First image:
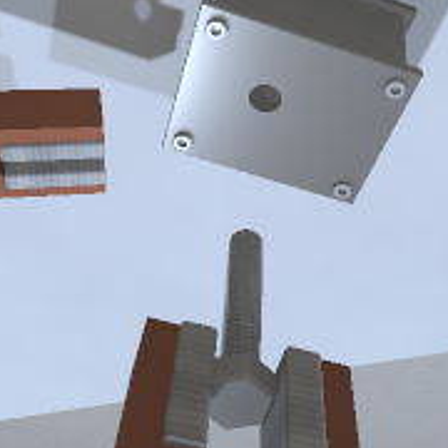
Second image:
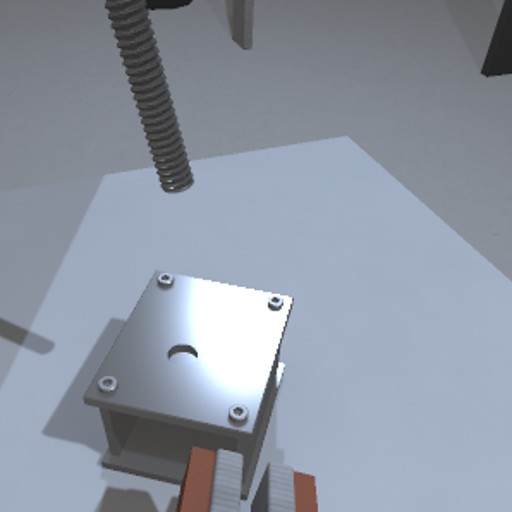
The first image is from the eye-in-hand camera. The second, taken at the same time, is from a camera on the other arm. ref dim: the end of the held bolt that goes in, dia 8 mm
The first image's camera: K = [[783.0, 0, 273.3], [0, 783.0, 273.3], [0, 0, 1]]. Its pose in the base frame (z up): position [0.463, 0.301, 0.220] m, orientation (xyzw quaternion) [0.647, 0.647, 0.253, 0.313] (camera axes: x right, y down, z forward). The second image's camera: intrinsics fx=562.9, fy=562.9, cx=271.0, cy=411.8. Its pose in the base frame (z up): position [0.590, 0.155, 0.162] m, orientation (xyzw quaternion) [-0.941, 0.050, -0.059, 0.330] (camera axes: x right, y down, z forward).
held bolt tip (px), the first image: (246, 242)
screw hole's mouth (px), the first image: (265, 98)
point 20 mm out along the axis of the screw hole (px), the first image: (258, 143)
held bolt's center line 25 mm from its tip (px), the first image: (242, 307)
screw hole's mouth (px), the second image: (182, 354)
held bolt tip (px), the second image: (178, 185)
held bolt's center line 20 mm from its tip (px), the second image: (151, 93)
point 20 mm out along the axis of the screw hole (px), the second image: (179, 304)
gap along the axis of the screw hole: 55.3 mm
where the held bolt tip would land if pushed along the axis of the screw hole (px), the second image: (187, 353)
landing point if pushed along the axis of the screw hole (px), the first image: (266, 103)

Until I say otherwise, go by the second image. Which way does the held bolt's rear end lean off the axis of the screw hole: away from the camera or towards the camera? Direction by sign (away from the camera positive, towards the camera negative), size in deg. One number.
+5.0

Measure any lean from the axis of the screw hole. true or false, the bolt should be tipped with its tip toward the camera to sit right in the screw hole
false

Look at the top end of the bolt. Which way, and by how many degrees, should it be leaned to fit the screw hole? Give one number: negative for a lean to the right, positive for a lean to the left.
-13.0°

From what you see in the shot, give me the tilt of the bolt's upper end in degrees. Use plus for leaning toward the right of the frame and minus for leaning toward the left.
-13.0°

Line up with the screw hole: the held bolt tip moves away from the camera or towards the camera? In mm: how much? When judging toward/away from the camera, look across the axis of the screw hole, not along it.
0.3 mm towards

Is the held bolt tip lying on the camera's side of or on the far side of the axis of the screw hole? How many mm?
0.3 mm to the far side

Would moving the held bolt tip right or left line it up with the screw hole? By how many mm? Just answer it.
1.5 mm left

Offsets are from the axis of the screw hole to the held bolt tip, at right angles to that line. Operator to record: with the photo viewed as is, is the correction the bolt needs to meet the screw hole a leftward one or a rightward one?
Leftward

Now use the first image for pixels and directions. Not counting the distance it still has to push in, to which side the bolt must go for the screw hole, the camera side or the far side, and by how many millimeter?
To the camera side, 1.5 mm.
